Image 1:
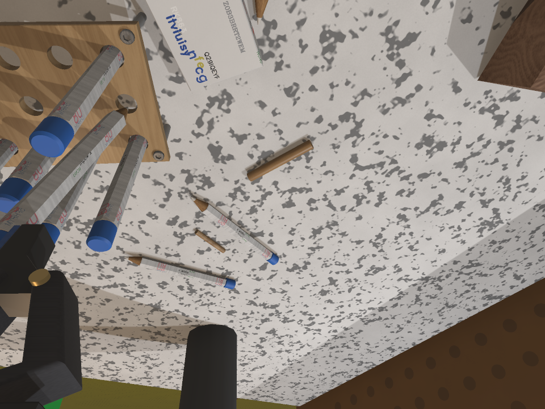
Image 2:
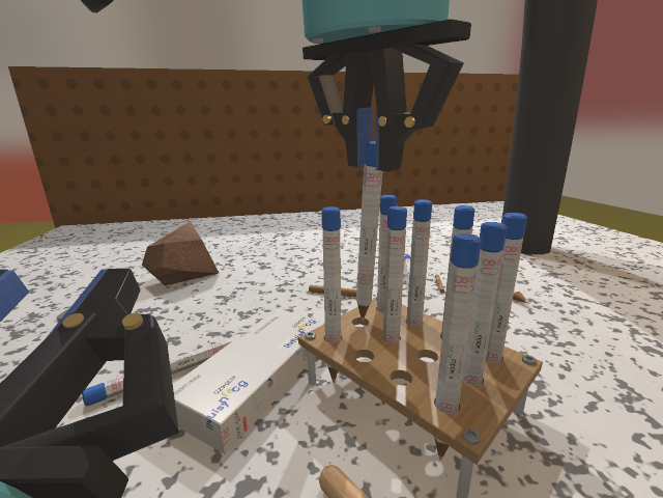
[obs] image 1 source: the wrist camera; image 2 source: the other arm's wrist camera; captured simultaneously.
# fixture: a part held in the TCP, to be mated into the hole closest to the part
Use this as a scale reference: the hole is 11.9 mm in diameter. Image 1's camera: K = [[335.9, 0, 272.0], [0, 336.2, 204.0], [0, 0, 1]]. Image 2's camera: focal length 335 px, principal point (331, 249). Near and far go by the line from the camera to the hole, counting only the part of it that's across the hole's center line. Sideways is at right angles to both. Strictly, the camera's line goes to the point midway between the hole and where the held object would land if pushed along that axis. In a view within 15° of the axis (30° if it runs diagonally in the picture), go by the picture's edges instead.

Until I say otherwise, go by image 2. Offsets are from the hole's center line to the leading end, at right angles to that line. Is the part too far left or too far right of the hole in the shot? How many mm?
Right, 1.3 mm
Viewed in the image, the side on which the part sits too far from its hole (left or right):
Right
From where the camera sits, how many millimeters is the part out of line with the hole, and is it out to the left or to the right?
1.3 mm, to the right
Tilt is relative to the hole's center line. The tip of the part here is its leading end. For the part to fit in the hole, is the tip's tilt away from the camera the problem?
Yes
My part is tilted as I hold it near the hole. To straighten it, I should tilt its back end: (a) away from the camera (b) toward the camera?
a
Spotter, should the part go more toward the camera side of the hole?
Yes
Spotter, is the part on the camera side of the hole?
No
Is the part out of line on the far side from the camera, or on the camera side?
On the far side from the camera, 1.7 mm.
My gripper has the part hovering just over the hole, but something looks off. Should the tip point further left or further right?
Further right.
